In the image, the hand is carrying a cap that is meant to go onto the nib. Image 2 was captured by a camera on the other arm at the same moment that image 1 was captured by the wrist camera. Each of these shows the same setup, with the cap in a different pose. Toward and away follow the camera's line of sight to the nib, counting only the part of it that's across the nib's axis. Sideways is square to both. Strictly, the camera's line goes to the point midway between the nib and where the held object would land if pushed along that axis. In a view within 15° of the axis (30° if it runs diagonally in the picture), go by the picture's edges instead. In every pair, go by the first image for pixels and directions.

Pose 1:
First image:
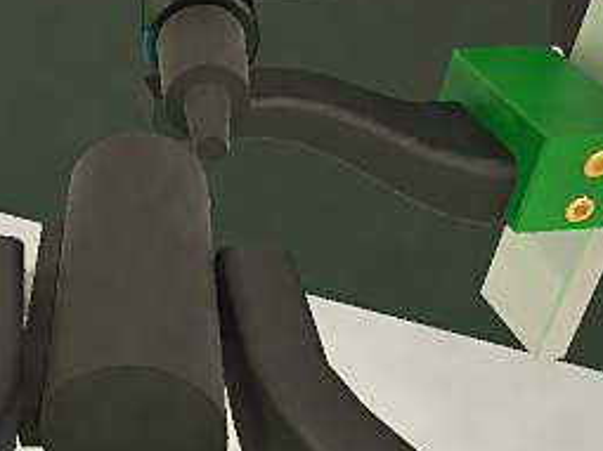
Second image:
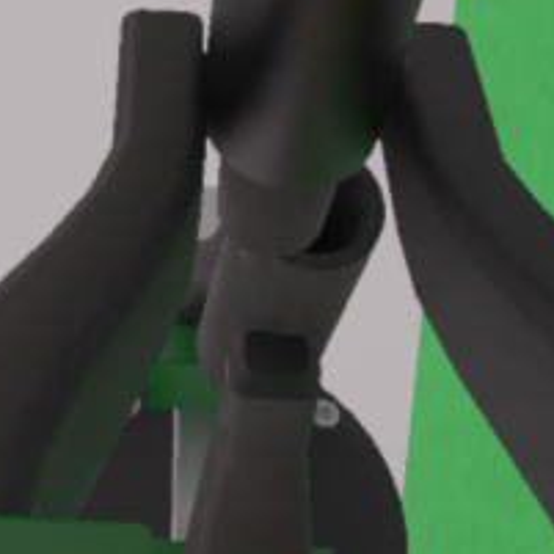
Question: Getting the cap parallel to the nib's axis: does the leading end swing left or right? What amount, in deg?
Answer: 0°

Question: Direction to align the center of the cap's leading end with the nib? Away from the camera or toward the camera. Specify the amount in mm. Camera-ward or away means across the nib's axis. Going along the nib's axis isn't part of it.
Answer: 4.7 mm toward

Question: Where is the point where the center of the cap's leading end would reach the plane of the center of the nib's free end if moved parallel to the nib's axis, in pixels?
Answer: (137, 186)

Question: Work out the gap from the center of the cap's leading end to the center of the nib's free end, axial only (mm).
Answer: 0.9

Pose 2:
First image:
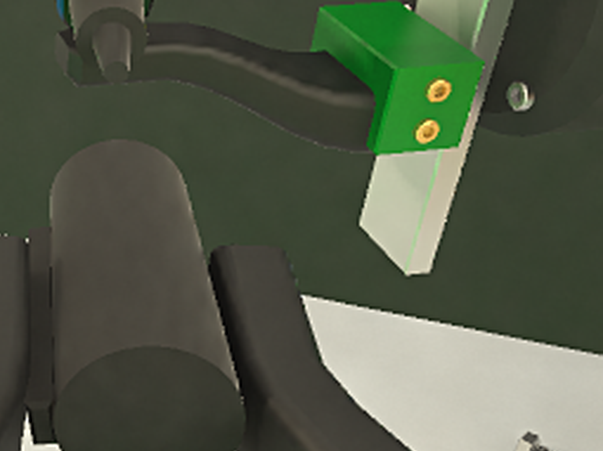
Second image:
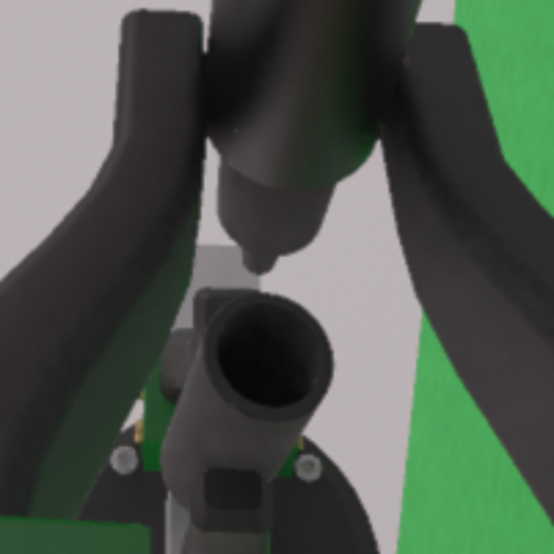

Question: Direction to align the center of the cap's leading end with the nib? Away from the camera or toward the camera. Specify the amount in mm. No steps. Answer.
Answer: 3.6 mm toward

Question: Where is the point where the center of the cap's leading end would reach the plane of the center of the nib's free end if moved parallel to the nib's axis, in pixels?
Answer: (104, 97)

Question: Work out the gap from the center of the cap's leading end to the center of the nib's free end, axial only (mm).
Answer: 27.5

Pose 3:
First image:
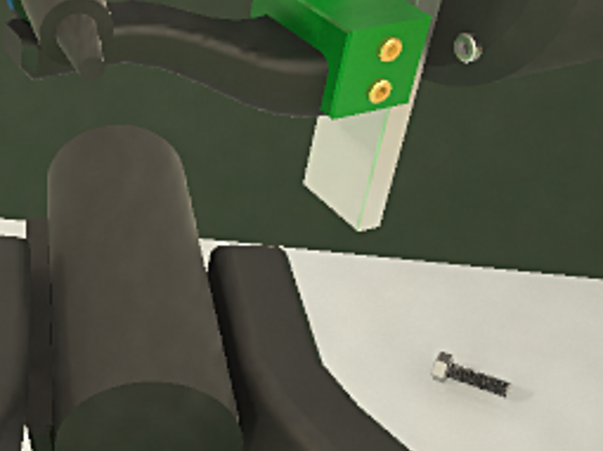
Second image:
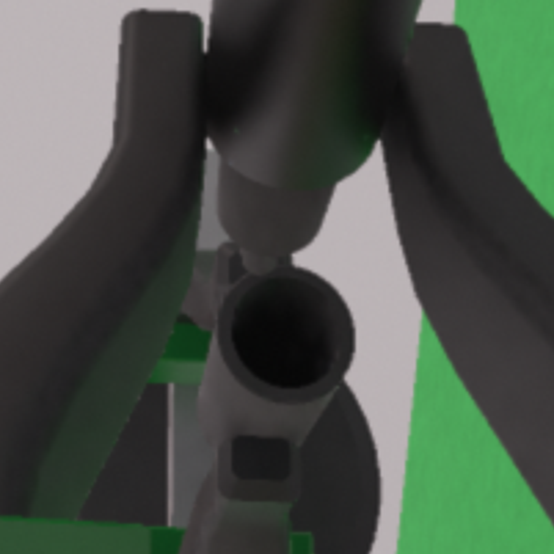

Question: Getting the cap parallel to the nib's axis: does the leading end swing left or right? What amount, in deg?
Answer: 8° left

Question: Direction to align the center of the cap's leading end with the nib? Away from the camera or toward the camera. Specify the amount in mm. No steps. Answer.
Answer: 4.4 mm toward

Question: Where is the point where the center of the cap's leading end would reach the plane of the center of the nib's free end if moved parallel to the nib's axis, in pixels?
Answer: (84, 103)

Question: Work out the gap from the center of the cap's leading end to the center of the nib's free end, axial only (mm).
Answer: 19.3
